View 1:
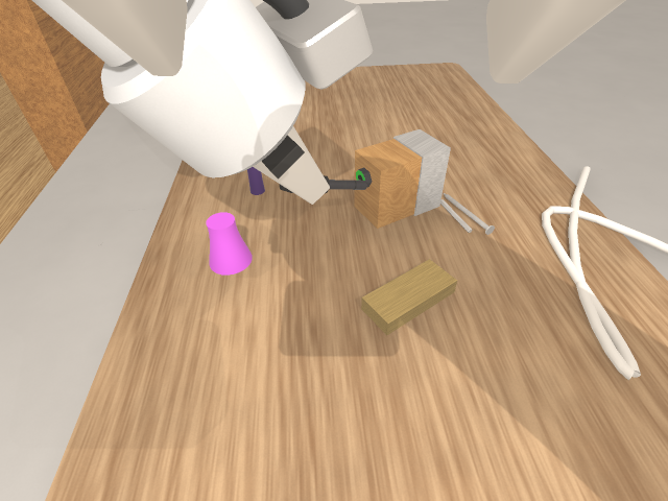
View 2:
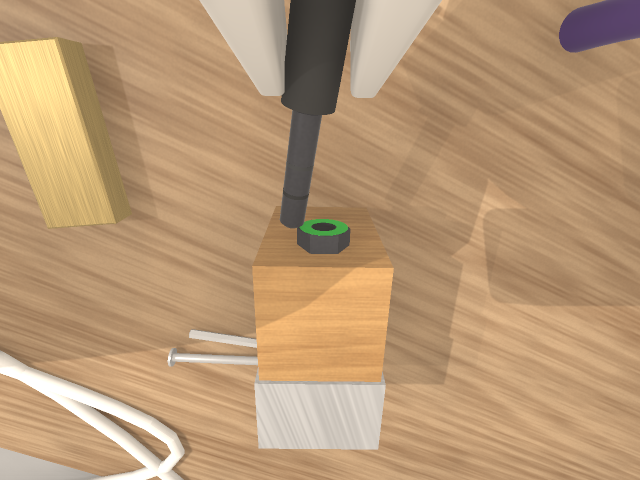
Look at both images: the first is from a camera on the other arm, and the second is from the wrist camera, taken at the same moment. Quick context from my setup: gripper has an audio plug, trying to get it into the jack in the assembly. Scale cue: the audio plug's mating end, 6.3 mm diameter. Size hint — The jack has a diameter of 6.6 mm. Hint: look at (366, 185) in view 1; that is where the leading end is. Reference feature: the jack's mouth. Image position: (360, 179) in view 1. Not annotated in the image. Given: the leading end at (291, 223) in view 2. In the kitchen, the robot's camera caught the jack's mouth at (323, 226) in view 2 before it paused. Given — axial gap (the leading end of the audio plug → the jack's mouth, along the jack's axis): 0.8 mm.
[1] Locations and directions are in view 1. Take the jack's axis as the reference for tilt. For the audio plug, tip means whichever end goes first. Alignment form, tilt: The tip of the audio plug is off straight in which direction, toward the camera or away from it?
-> The tip is off straight by 2° away from the camera.
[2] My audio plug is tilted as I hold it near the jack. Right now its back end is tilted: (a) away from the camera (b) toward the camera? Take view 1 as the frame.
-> b
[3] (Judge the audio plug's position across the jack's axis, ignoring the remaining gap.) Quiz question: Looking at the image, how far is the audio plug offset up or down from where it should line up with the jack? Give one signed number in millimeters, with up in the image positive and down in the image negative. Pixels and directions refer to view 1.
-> -5.0 mm
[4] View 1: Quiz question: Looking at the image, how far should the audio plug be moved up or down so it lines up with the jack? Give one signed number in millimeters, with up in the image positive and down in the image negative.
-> +5.0 mm
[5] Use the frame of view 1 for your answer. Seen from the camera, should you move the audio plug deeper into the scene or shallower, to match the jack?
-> Deeper
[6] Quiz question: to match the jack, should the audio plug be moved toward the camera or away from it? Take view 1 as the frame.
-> Away from it
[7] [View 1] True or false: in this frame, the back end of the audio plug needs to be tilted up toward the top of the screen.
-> False
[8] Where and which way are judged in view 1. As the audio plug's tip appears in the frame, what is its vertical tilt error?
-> Tip tilted down
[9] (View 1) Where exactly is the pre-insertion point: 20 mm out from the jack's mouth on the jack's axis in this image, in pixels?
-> (335, 187)
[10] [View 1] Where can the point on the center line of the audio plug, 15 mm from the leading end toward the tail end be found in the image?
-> (346, 184)
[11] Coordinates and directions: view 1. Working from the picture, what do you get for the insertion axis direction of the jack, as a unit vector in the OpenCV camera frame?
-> [0.87, -0.34, 0.36]
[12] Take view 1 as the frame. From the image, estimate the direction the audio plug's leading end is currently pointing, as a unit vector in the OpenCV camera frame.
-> [0.90, -0.05, 0.42]
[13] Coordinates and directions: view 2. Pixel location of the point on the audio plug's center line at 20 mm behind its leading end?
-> (301, 150)
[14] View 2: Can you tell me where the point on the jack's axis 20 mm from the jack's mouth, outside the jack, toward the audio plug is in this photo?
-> (325, 147)
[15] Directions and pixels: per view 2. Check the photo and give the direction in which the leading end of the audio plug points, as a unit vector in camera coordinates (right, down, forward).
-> [-0.16, 0.79, 0.59]
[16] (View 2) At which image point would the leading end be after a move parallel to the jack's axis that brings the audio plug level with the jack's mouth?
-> (291, 226)
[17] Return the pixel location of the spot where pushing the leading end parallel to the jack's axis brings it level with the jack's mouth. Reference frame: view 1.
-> (367, 184)
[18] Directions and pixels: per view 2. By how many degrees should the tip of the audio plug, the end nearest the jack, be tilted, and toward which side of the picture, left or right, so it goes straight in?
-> 8° to the right
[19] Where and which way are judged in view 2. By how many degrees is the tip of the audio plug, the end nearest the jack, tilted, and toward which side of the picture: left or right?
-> 8° to the left
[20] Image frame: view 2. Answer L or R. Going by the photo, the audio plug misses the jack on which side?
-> L
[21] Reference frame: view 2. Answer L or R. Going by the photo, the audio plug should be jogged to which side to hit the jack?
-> R
